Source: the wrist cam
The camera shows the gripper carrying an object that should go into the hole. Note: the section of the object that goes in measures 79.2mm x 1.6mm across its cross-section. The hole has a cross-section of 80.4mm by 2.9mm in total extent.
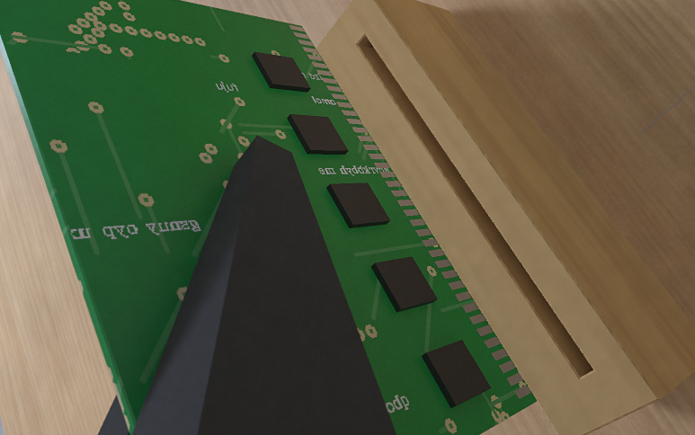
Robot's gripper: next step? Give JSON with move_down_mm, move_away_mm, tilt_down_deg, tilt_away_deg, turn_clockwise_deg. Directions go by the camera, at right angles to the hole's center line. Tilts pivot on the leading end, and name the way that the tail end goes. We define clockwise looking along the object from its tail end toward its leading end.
{"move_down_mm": -0.2, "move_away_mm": 0.4, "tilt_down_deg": 0, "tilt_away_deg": 0, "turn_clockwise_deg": 0}
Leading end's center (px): [399, 188]
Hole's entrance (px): [458, 184]
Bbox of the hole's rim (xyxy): [358, 36, 590, 374]
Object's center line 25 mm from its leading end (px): [292, 193]
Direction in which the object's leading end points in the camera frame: [0.70, -0.03, 0.71]
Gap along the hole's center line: 19.1 mm
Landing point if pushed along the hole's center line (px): [460, 185]
